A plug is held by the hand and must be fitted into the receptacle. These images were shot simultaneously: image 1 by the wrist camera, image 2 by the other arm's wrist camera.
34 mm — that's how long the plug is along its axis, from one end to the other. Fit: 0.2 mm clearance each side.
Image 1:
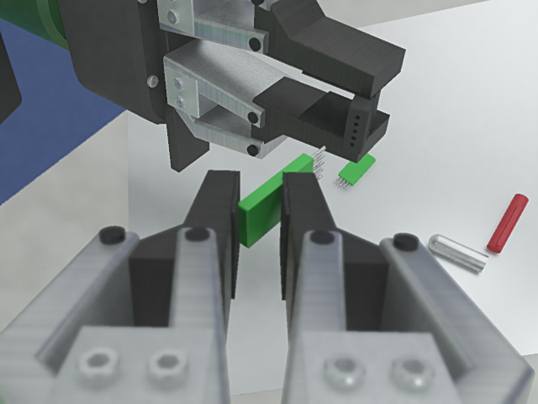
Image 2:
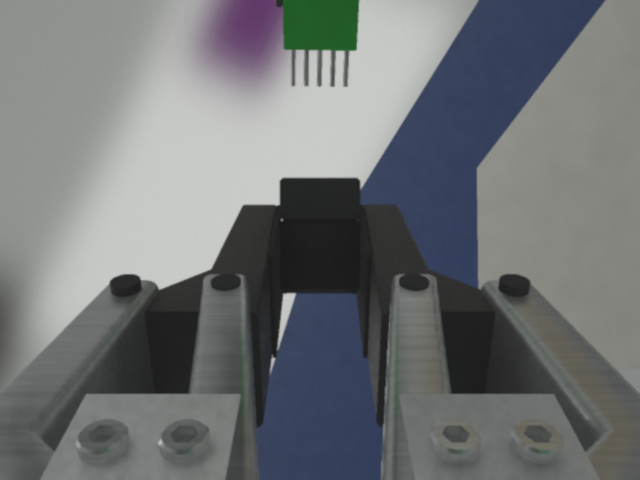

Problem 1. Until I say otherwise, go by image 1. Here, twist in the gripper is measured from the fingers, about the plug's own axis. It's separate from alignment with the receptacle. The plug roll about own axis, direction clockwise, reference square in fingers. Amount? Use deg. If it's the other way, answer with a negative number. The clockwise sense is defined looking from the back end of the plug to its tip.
-0.7

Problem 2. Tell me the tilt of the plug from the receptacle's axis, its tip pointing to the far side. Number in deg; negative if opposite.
-5.4

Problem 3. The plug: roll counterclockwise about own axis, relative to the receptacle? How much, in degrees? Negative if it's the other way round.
+1.2
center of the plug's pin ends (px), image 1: [322, 162]
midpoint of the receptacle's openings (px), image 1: [354, 131]
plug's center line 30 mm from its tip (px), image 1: [252, 219]
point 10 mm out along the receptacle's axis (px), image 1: [346, 150]
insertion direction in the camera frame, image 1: [0.35, -0.64, 0.69]
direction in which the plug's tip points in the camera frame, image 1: [0.65, -0.52, 0.56]
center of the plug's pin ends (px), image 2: [319, 86]
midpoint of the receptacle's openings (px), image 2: [320, 178]
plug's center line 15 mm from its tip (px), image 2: [320, 4]
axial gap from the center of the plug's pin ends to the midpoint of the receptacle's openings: 18.1 mm
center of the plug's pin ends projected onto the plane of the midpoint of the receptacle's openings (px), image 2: [319, 179]
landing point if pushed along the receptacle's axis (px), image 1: [339, 127]
